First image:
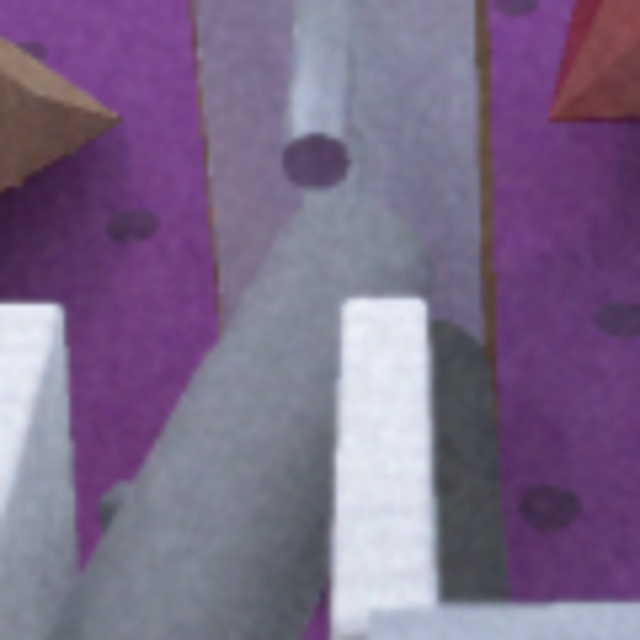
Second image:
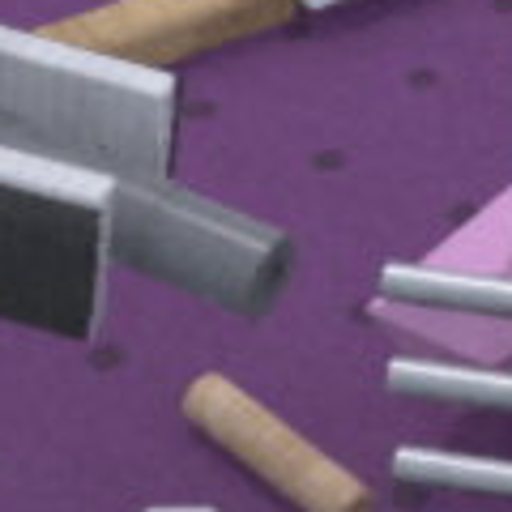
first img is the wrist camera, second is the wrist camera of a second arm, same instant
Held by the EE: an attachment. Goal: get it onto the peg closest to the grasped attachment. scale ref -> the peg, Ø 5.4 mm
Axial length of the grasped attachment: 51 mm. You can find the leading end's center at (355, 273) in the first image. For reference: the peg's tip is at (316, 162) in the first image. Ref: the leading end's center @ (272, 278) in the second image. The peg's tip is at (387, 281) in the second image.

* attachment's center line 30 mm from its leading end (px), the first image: (225, 539)
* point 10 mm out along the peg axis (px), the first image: (310, 242)
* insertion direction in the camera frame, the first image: [0.00, -0.45, 0.89]
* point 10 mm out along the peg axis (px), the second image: (315, 270)
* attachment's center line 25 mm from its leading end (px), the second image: (115, 210)
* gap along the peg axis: 14.8 mm
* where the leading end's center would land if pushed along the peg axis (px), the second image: (379, 294)
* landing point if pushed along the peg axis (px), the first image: (360, 152)
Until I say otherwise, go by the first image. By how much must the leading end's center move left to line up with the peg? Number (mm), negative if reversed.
3.4
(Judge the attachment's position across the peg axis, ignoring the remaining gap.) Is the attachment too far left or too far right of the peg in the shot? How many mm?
Right, 3.4 mm
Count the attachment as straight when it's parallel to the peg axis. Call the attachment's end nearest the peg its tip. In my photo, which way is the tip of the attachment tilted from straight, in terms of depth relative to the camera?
Away from the camera
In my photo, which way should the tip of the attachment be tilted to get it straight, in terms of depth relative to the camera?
Toward the camera
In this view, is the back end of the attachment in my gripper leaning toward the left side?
Yes
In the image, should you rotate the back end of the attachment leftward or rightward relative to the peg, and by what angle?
Rightward, 14°
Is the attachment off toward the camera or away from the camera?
toward the camera
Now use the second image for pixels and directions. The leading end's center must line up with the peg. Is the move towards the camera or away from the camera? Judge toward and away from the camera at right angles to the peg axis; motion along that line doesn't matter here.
away
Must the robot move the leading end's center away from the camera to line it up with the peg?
yes
